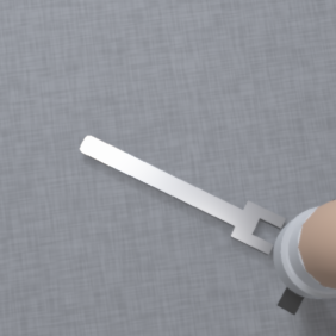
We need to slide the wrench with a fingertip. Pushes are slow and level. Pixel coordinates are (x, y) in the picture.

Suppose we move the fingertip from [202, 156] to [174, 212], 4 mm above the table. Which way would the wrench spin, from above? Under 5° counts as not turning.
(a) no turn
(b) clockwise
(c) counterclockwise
c
